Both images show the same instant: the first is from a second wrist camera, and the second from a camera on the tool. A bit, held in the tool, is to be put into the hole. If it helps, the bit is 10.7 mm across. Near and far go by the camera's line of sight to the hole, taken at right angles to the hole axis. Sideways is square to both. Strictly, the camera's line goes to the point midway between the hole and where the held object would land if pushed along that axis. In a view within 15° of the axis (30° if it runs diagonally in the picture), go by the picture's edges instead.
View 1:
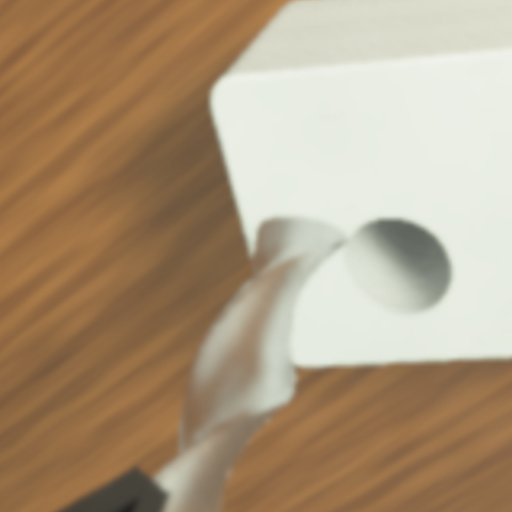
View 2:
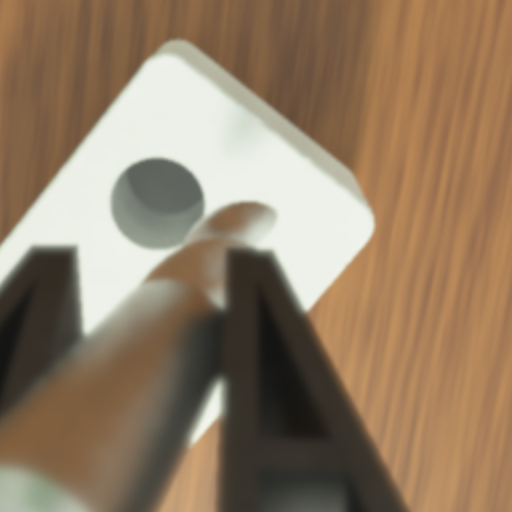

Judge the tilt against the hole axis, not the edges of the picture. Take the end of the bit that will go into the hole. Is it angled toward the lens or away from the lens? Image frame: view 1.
Toward the lens
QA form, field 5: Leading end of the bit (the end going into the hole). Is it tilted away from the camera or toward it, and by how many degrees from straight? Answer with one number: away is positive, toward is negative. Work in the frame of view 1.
-6°
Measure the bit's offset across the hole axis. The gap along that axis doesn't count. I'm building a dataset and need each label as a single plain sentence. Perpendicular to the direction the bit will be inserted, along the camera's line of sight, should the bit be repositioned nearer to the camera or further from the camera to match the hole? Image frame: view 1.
It should be repositioned further from the camera.
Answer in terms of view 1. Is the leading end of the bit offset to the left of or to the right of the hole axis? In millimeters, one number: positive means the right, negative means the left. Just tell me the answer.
-11.7
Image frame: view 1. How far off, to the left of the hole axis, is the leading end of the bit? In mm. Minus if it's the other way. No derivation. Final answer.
11.7
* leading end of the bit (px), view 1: (302, 233)
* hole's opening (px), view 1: (397, 266)
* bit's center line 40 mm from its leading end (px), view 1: (199, 484)
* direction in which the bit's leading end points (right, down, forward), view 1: [0.13, -0.54, 0.83]
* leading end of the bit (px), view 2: (244, 232)
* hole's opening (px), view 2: (157, 204)
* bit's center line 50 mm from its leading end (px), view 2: (176, 330)
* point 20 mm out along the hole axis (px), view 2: (144, 239)
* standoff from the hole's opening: 10.0 mm
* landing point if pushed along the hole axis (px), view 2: (244, 214)
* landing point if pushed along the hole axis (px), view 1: (327, 193)
